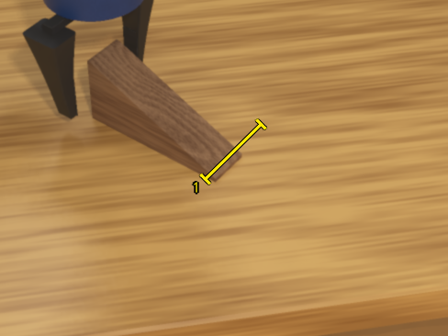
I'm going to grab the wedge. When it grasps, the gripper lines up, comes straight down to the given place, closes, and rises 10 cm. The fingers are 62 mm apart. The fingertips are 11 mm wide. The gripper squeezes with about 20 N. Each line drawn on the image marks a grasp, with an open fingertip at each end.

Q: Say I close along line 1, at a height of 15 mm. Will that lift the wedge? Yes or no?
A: No
